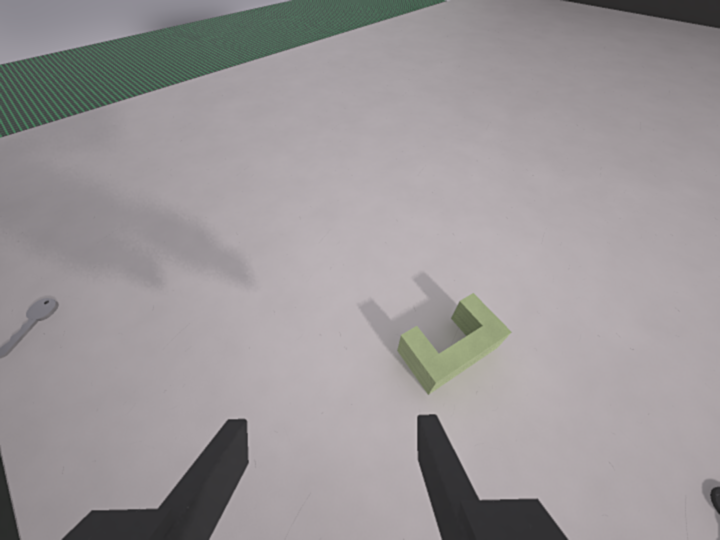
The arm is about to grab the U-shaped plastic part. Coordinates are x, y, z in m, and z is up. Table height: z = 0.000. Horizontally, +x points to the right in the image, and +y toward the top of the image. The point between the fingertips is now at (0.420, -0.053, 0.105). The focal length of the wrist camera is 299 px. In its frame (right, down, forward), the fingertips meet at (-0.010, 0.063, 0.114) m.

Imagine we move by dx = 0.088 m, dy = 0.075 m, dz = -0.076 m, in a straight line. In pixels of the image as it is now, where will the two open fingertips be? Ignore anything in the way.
(423, 338) and (509, 337)

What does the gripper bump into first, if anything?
The U-shaped plastic part

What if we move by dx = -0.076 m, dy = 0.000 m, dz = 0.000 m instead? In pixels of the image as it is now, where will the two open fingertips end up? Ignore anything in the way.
(48, 439) and (215, 435)

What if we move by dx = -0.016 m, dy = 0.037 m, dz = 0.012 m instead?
(222, 334) and (372, 331)

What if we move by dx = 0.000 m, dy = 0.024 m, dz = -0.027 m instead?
(275, 393) and (401, 390)

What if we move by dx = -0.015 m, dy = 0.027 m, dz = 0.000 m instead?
(228, 368) and (373, 365)
